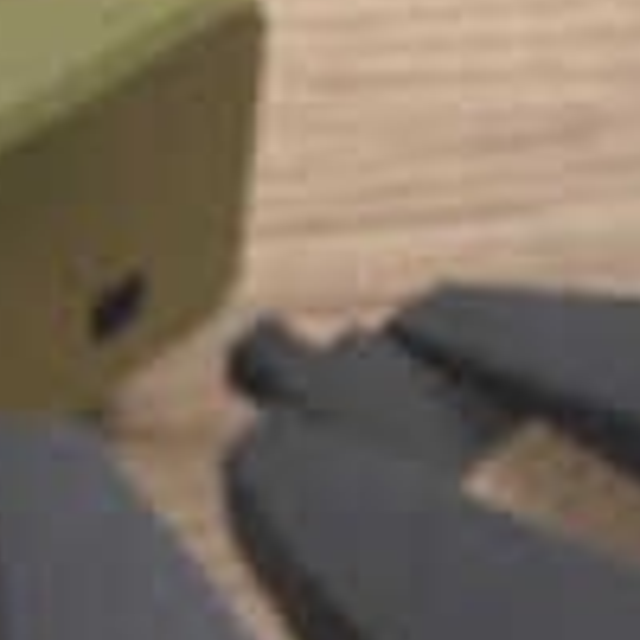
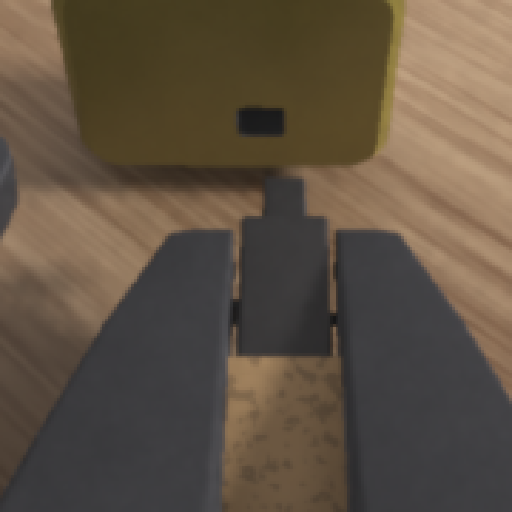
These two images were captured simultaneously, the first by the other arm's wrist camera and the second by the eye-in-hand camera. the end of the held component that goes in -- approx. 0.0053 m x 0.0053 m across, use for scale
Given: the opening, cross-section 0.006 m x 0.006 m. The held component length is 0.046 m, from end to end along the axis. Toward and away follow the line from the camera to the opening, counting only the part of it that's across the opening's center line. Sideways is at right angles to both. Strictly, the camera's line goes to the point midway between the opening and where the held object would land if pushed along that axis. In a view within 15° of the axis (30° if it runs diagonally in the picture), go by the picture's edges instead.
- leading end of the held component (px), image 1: [246, 349]
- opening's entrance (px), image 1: [118, 309]
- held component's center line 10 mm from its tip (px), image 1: [339, 412]
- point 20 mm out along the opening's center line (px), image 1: [295, 443]
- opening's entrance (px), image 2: [261, 122]
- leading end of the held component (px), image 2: [284, 190]
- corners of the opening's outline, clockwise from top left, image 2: [238, 108], [284, 108], [283, 135], [239, 135]
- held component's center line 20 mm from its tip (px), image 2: [284, 344]
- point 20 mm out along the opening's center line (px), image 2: [258, 260]
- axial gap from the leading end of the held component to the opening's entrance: 11.5 mm
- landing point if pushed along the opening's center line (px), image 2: [284, 113]
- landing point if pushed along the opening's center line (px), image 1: [145, 275]
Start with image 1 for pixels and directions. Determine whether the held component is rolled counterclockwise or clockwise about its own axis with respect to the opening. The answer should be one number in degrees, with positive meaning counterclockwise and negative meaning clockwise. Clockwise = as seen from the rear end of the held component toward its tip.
+1
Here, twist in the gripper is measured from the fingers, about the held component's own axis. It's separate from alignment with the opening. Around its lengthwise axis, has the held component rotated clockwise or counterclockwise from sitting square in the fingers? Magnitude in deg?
0°
